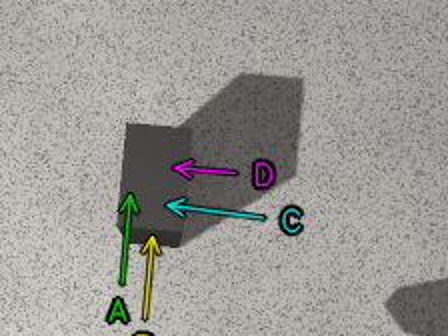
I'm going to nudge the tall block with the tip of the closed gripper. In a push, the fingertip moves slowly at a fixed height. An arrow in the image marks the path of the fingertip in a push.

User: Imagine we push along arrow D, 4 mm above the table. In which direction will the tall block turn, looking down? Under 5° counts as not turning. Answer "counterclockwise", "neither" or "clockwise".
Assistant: counterclockwise
